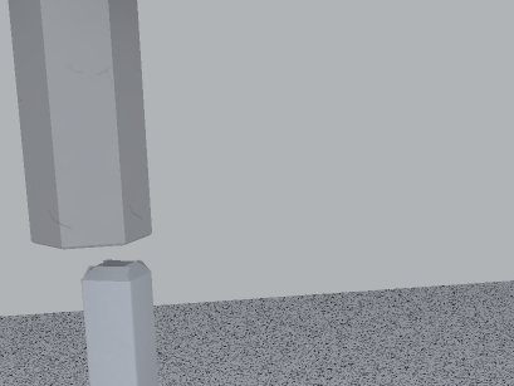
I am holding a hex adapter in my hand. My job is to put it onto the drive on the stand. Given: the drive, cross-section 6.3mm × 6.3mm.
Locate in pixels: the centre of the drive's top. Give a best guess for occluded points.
[115, 263]
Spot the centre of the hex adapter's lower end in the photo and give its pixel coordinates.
[92, 239]
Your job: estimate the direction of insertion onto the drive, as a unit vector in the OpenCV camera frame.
[0.04, 0.96, 0.26]
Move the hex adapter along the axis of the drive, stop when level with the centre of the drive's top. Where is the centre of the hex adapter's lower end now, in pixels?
[94, 261]
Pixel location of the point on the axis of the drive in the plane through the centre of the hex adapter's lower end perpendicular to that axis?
[114, 240]
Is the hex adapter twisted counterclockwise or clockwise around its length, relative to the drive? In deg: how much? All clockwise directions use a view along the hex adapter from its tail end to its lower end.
Clockwise, 1.0°
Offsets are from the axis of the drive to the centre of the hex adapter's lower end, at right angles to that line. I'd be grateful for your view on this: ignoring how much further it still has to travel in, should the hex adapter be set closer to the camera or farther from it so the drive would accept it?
closer
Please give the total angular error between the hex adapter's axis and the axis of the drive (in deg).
0.0°
